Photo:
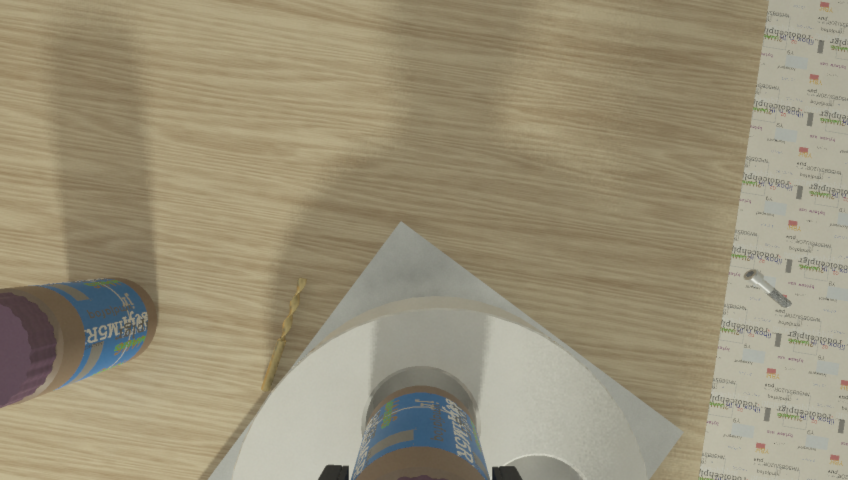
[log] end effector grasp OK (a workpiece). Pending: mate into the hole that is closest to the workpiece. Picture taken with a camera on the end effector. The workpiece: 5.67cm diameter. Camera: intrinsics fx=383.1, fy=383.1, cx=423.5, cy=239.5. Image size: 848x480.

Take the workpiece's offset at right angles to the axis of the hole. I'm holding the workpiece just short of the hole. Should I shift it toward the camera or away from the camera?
I should shift it toward the camera.
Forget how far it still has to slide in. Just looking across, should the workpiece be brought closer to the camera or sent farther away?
closer
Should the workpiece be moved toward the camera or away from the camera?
toward the camera
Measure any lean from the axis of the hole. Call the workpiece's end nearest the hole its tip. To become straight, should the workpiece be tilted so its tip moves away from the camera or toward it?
It should be tilted so its tip moves away from the camera.
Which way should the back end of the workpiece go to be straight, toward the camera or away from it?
Toward the camera, by 2°.
